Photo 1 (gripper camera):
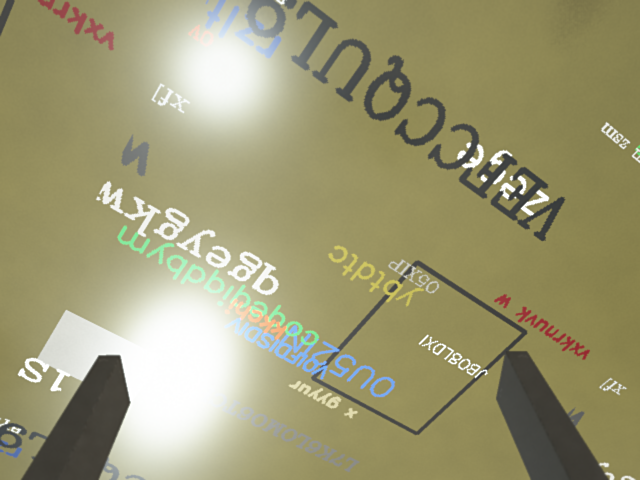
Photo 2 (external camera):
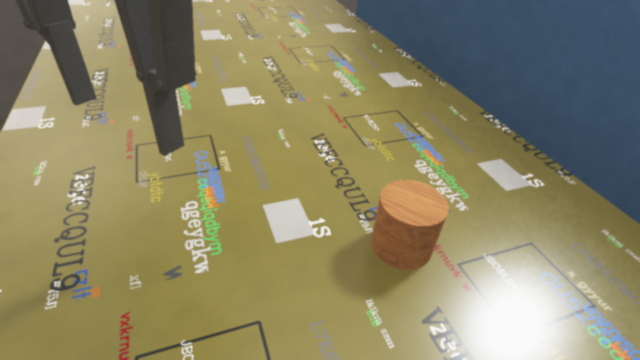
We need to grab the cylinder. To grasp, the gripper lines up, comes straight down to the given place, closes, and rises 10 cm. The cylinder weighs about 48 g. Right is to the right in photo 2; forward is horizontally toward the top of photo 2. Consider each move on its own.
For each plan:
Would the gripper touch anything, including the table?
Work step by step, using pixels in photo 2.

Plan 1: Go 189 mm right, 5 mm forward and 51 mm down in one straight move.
Path of the gripper's tip: (125, 123) to (391, 189)
Height above the table: 82 mm to 31 mm
After 140 mm, a finger hits the cylinder at (388, 195).
Answer: Yes.

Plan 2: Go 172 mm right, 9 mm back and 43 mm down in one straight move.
Path of the gripper's tip: (125, 123) to (373, 193)
Height above the table: 82 mm to 38 mm
After 149 mm, a finger hits the cylinder at (397, 203).
Answer: Yes.
